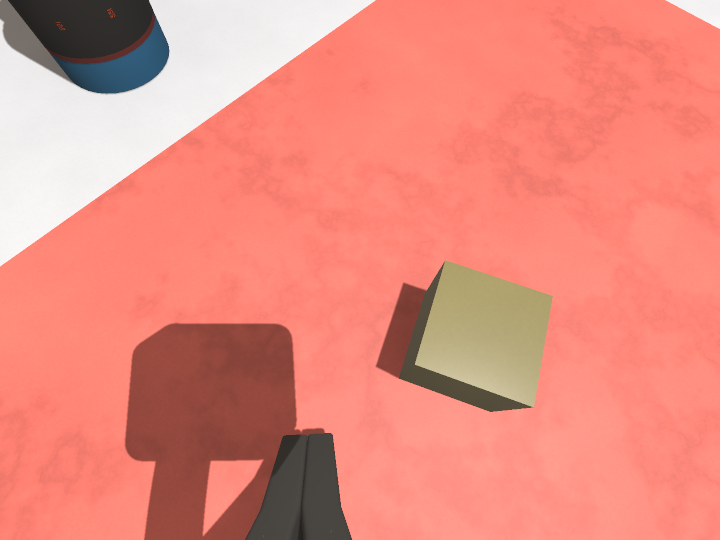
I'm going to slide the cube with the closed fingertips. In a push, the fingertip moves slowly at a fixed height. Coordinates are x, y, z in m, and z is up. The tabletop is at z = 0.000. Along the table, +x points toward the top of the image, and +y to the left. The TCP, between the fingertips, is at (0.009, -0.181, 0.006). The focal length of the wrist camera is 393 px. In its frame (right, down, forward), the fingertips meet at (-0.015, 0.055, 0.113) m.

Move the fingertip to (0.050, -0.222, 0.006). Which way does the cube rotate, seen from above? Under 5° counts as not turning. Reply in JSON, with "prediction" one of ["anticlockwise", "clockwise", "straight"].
{"prediction": "clockwise"}
